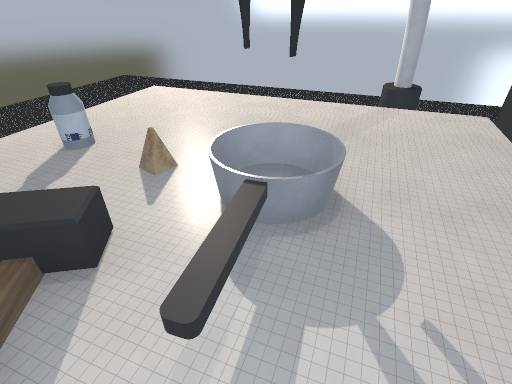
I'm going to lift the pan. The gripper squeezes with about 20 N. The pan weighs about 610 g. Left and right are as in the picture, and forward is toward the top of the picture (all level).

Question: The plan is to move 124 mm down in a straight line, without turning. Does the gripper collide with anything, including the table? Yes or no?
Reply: Yes
